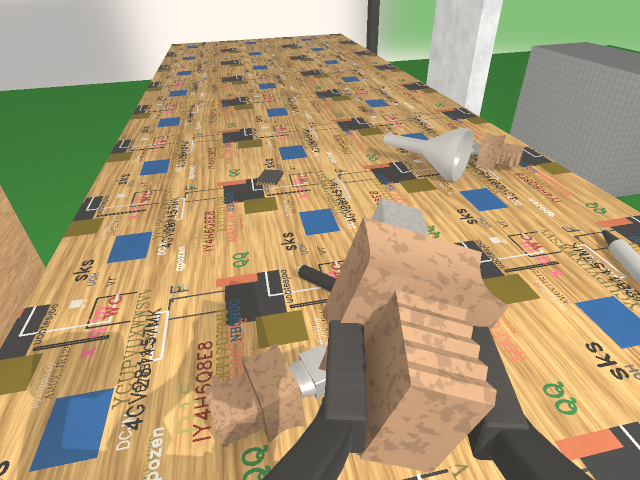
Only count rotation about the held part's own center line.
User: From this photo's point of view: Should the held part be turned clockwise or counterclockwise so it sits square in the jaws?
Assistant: counterclockwise
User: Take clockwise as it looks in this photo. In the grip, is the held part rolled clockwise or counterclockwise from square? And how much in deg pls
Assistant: 18° clockwise
